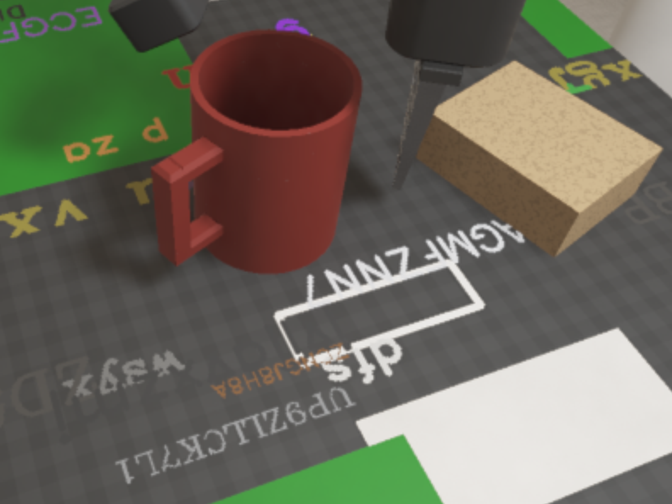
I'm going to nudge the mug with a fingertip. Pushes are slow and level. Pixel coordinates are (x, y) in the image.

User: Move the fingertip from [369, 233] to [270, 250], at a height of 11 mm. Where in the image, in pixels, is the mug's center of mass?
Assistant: [260, 171]

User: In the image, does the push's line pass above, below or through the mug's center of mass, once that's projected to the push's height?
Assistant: Below it

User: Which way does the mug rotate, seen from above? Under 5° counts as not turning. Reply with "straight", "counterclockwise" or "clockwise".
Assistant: clockwise
